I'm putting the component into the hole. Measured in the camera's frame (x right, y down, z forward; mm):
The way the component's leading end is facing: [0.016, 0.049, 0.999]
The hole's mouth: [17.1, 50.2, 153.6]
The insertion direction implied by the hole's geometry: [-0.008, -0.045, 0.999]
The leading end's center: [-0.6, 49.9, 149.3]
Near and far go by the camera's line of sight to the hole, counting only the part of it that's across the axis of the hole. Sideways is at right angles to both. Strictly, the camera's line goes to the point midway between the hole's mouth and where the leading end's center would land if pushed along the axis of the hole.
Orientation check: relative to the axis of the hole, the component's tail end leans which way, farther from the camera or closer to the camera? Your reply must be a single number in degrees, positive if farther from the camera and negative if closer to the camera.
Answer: -6

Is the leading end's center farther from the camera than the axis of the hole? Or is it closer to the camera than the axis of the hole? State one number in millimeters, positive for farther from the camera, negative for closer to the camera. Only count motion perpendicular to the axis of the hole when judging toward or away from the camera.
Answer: -3.4

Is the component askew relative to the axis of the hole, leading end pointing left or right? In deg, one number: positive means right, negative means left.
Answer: 0

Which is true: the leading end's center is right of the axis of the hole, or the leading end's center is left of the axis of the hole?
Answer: left
